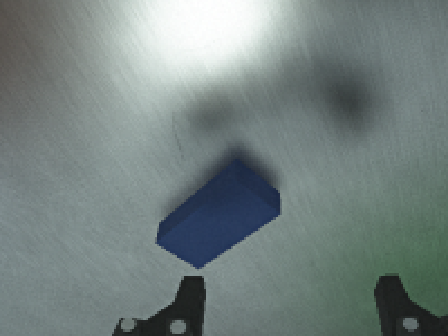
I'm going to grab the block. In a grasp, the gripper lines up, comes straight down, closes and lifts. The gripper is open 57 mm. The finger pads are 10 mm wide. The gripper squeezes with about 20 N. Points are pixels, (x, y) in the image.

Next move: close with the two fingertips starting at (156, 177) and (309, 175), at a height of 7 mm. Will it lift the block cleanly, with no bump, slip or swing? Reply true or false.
false
